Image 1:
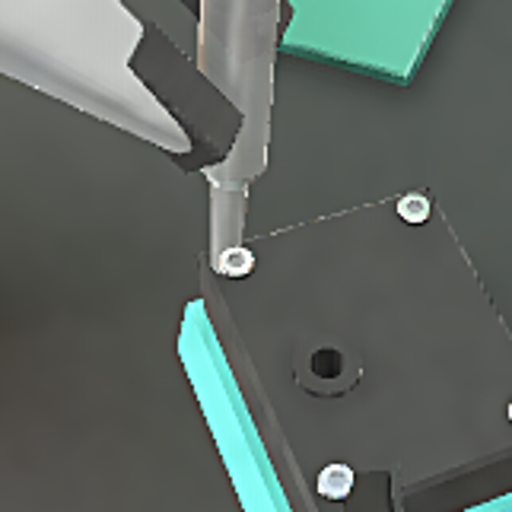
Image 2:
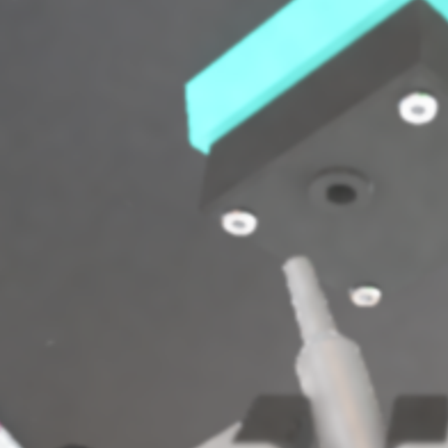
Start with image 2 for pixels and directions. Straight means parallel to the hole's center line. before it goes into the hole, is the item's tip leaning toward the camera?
no

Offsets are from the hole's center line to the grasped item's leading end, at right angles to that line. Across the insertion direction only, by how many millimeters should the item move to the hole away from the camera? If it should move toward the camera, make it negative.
+13.4 mm

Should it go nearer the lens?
No

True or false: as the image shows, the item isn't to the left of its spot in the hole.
False

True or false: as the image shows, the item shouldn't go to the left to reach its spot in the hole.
True

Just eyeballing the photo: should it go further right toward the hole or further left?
It should go further right.

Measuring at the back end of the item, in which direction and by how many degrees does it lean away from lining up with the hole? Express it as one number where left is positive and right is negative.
-17.5°

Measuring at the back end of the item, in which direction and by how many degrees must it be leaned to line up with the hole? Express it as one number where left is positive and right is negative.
+17.5°

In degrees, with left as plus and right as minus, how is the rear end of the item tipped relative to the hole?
-17.5°
